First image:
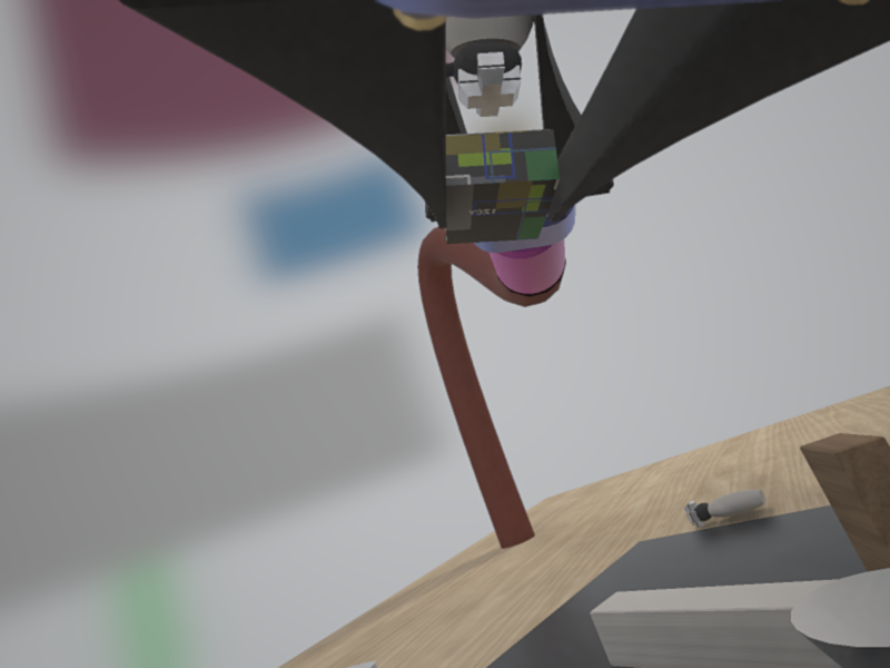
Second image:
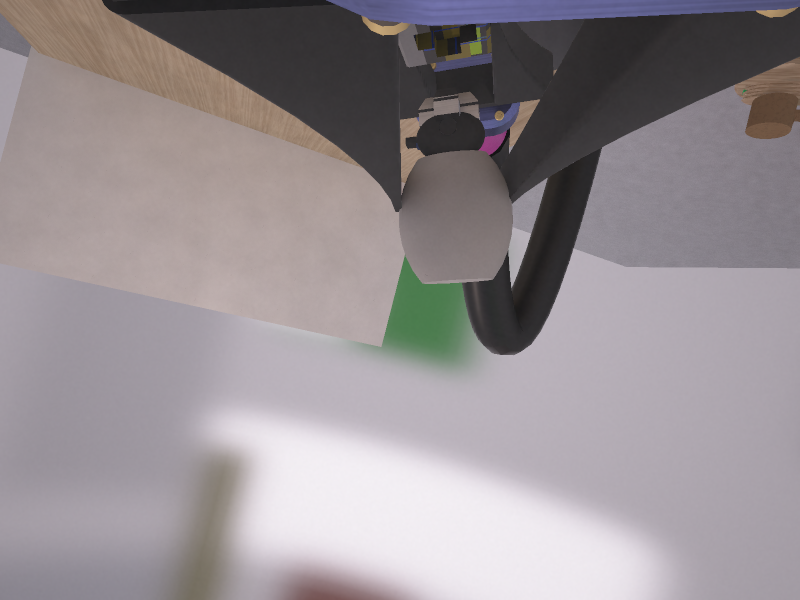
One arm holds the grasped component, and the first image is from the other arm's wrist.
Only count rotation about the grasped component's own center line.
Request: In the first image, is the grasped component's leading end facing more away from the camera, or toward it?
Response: toward
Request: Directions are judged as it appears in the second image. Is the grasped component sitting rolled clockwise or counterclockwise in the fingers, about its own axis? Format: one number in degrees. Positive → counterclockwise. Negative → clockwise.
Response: 12
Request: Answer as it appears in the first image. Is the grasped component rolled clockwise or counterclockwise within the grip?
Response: clockwise
